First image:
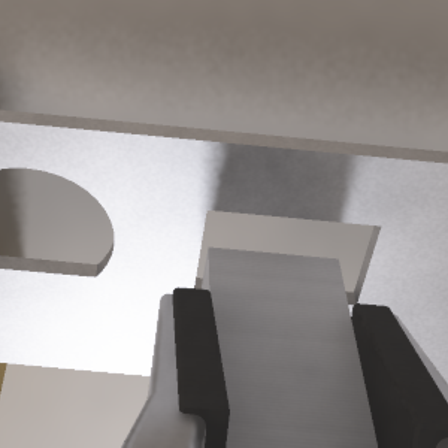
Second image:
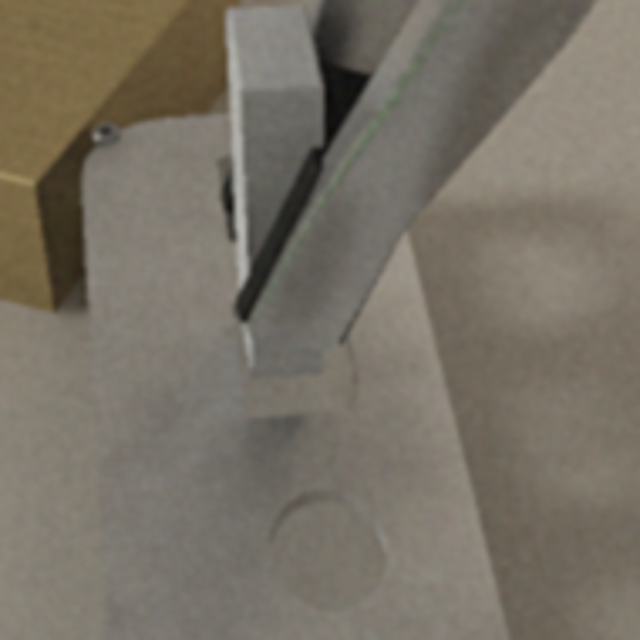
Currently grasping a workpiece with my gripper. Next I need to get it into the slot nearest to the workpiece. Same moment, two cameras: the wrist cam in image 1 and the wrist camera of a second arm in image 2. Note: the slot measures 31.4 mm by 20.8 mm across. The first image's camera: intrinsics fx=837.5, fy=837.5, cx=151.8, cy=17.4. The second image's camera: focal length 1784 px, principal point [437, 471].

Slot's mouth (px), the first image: [284, 259]
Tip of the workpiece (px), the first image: [267, 276]
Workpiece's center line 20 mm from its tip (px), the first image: [277, 370]
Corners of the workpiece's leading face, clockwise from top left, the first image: [210, 247], [334, 258], [322, 303], [202, 293]
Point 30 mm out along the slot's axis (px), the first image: [303, 406]
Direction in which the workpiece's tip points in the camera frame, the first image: [0.04, -0.50, 0.86]
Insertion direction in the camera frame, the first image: [0.04, -0.51, 0.86]
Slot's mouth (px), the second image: [295, 354]
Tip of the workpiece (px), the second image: [281, 335]
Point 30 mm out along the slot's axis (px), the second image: [291, 224]
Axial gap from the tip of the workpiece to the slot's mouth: 2 mm
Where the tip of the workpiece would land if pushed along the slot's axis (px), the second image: [281, 344]
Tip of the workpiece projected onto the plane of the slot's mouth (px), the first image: [266, 266]
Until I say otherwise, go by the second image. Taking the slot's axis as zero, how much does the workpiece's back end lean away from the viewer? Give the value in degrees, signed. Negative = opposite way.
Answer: 0
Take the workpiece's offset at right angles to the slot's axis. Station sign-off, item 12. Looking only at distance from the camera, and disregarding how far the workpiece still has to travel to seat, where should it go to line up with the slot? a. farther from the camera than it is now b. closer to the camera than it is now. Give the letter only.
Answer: b
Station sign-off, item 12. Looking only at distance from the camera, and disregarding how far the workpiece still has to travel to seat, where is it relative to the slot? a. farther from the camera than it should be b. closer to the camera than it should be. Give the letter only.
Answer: a
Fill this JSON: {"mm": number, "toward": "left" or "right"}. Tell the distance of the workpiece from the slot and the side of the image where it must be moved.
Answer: {"mm": 3, "toward": "right"}
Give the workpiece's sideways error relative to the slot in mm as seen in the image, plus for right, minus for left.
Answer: -3 mm
